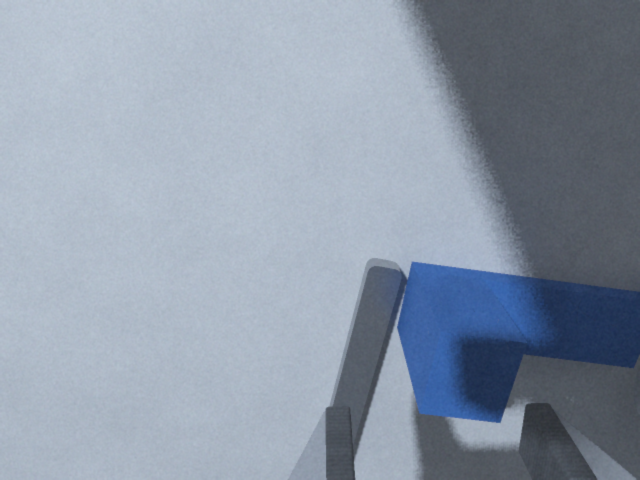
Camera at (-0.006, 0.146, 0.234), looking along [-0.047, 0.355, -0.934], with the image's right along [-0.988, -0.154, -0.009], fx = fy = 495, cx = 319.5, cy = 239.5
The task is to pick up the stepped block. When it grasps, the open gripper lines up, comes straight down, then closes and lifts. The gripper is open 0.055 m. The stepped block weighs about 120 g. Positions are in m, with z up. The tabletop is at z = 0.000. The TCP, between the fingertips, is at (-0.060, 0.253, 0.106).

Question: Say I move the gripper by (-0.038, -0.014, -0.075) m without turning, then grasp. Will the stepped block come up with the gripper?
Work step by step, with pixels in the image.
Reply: Open fingertips: (429, 300) and (550, 298)
Their height above the table: 0.031 m
Way in: a finger hits the stepped block at (444, 364).
Answer: No.

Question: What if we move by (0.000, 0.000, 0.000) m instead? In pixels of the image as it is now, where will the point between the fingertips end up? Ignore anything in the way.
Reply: (435, 429)

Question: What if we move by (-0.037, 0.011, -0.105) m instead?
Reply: (456, 314)
